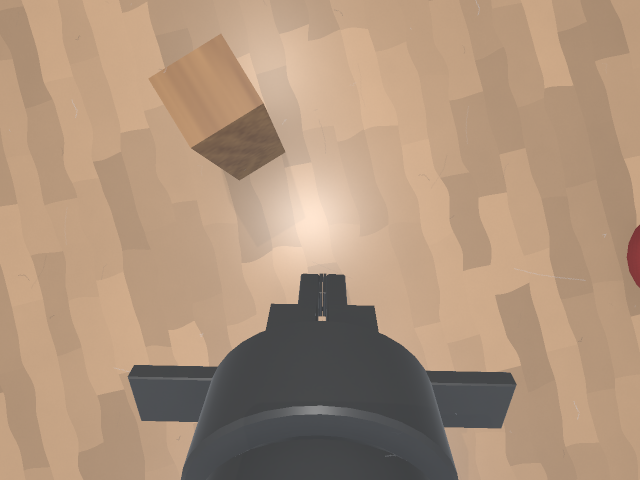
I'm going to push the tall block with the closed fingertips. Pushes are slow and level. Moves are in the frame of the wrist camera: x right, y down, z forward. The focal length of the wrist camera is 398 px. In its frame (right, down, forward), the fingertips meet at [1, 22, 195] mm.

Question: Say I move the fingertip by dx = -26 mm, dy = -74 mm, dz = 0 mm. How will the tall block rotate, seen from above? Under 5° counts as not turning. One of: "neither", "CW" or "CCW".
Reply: CCW

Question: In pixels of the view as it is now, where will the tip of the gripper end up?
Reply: [268, 132]

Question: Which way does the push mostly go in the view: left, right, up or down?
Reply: up

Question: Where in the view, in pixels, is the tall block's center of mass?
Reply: [232, 123]

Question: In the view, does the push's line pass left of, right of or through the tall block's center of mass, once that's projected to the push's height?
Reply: Right of it
